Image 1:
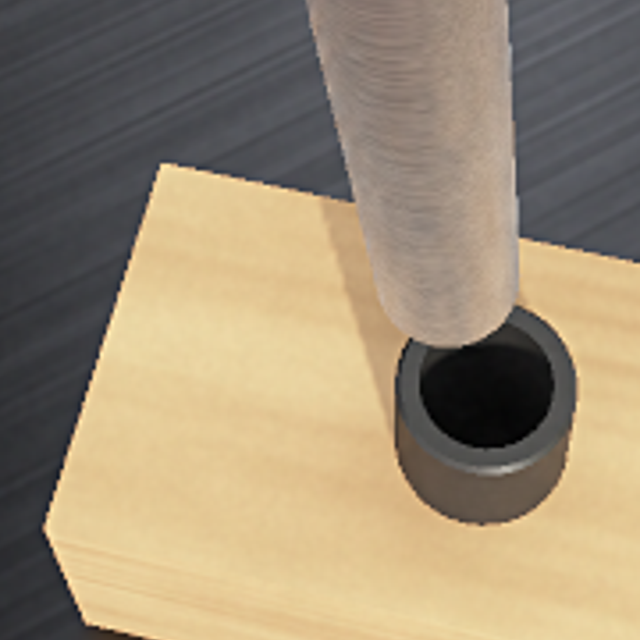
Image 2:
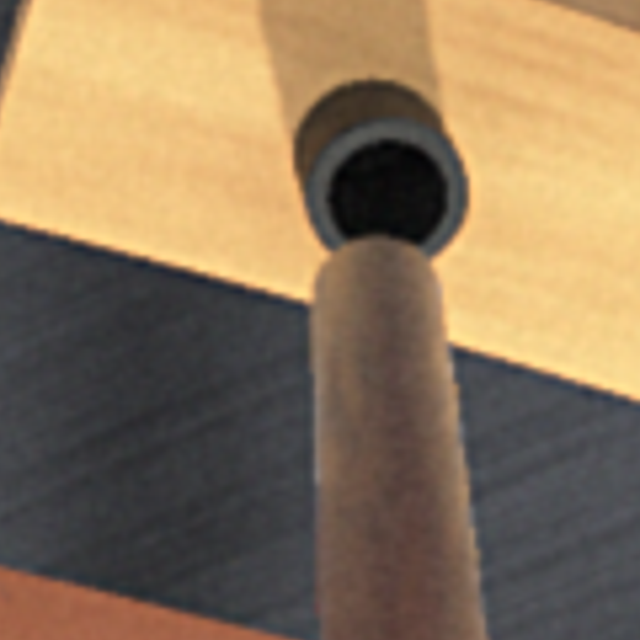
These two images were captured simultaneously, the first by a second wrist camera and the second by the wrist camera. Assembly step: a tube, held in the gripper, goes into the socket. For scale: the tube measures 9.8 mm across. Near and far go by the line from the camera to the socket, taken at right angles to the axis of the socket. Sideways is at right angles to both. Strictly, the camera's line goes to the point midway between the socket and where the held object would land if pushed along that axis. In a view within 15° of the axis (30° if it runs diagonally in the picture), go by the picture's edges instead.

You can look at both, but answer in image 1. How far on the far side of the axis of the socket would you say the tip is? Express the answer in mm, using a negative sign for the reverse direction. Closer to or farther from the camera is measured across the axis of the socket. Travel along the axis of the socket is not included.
-1

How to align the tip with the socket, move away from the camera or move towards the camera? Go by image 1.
away

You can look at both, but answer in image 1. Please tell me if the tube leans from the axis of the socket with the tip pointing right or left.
right

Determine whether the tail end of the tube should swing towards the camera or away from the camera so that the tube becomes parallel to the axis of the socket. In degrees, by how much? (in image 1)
away, 7 degrees

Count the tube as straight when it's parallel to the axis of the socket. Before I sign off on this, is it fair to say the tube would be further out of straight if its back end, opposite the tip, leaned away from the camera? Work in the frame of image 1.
No

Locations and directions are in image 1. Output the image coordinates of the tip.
(447, 275)

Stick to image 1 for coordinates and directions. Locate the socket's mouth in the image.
(486, 382)

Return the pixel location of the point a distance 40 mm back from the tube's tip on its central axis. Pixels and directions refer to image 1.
(413, 41)

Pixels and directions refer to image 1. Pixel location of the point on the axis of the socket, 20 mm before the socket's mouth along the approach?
(495, 274)

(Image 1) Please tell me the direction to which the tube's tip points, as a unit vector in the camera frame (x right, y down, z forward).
[0.08, 0.47, 0.88]

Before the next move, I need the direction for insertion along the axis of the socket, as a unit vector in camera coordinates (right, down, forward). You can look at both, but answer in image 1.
[0.02, 0.57, 0.82]

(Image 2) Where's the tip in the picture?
(376, 296)

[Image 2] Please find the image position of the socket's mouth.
(388, 197)

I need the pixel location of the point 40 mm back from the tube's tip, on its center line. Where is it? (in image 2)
(400, 603)

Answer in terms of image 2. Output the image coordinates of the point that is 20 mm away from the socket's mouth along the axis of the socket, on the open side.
(419, 281)

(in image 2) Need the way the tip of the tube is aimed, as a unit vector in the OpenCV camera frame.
[0.08, -0.65, 0.76]

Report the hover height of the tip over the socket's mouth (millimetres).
22 mm

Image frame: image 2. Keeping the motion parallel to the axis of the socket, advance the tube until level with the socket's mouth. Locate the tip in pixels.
(347, 204)

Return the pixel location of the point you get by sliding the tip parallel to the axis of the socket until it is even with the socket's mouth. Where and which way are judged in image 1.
(442, 393)
